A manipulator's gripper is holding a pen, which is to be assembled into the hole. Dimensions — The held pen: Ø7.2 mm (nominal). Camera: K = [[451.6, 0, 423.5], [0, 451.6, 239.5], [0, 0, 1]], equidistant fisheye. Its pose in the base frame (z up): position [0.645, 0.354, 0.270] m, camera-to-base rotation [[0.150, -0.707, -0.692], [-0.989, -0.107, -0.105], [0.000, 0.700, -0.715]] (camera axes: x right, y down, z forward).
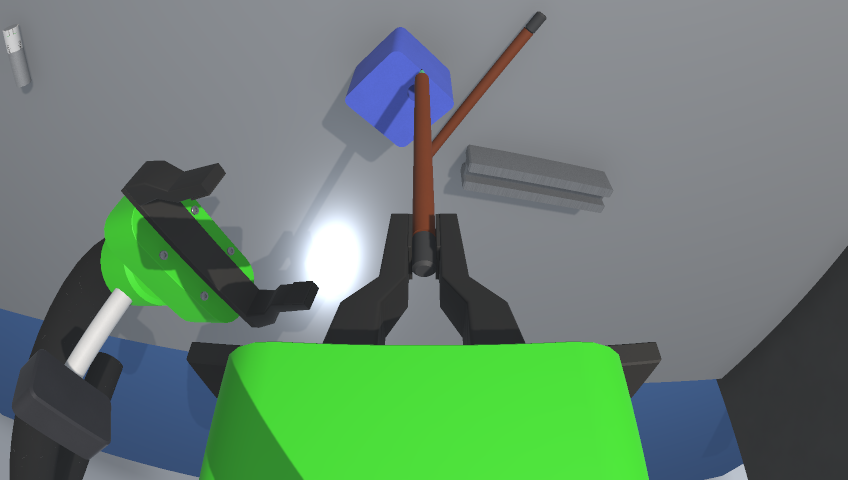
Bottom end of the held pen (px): (421, 69)
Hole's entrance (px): (417, 92)
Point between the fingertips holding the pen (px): (423, 230)
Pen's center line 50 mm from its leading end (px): (422, 115)
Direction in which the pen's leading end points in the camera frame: [-0.01, -0.71, 0.70]
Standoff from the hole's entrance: 3.1 mm
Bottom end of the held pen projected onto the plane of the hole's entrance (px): (421, 67)
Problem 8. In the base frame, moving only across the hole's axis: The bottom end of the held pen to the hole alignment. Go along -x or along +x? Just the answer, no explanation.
-x
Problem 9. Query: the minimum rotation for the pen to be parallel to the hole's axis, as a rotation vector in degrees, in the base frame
[-1, 1, 0]
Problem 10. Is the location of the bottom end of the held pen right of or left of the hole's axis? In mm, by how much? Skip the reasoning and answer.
Right, 2.1 mm
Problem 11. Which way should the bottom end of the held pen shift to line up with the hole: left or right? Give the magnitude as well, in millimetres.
Left, 2.1 mm
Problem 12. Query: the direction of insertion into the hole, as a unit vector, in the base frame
[0.00, 0.00, -1.00]
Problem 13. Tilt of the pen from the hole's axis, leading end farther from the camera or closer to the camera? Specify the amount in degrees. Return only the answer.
Closer, 1°
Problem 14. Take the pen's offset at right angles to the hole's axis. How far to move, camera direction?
15.4 mm away from the camera.
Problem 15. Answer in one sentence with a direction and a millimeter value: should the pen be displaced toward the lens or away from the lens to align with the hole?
It should be displaced 15.4 mm away from the lens.
